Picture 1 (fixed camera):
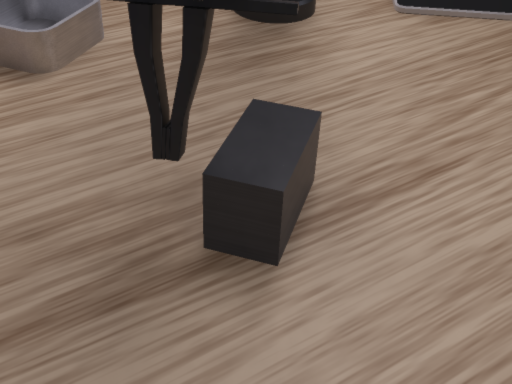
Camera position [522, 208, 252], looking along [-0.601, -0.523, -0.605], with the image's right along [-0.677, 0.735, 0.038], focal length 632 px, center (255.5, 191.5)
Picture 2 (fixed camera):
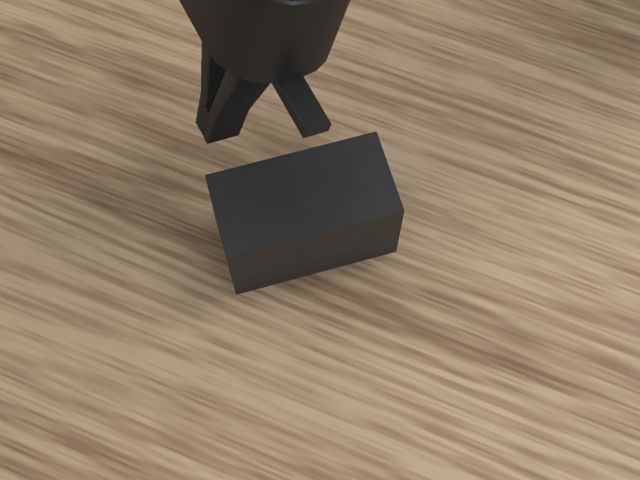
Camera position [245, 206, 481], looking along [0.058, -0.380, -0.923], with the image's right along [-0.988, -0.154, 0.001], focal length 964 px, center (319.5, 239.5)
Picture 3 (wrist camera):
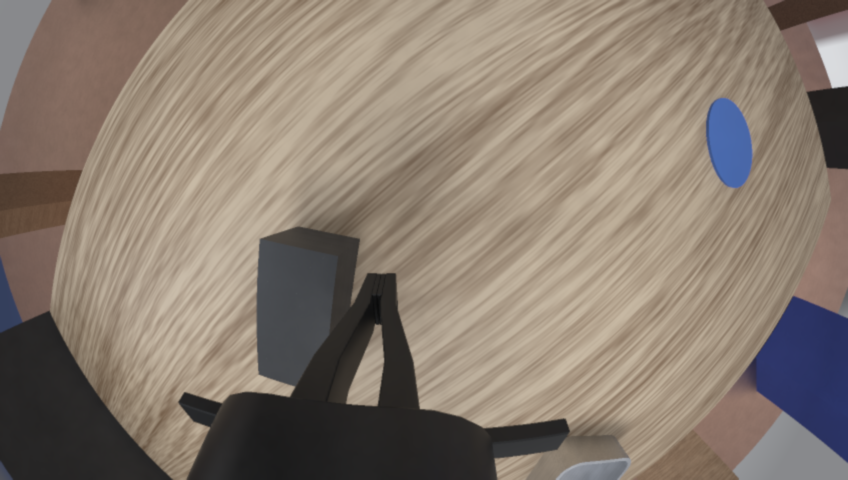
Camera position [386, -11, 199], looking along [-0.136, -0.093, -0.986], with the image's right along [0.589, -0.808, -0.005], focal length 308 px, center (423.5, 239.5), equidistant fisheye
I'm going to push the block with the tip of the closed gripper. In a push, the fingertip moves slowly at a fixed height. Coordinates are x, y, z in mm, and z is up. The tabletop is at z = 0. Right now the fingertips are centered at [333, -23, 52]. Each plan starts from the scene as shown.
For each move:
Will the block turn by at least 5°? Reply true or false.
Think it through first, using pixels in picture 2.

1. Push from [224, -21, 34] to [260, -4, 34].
Center of mass: [304, 215]
Path: [426, 177] to [352, 197]
The line of the push goes through the center of mass.
That leaves almost no lever to turn it.
Answer: false

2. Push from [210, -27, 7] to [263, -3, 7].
Center of mass: [304, 215]
Path: [449, 192] to [346, 219]
The line of the push goes through the center of mass.
That leaves almost no lever to turn it.
Answer: false
